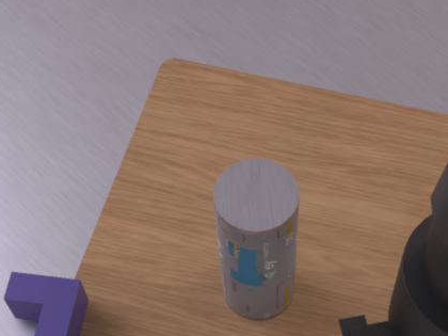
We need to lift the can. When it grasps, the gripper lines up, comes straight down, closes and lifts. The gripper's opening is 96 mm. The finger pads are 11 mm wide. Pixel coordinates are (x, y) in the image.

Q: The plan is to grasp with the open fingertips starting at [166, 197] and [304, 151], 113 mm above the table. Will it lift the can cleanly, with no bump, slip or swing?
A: No.
